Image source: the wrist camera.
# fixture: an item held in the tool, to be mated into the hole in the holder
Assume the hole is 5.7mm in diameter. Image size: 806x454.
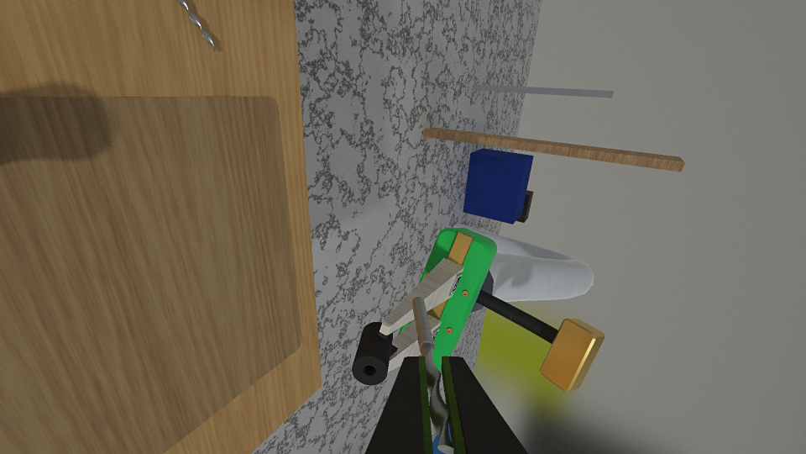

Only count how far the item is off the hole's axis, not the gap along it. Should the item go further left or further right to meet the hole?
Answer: left
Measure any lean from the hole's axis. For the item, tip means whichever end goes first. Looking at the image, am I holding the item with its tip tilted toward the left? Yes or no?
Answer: Yes
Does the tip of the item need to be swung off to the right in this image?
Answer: Yes.
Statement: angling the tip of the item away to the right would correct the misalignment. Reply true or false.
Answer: true
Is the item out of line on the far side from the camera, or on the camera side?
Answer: On the camera side, 40.5 mm.
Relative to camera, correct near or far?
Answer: Far
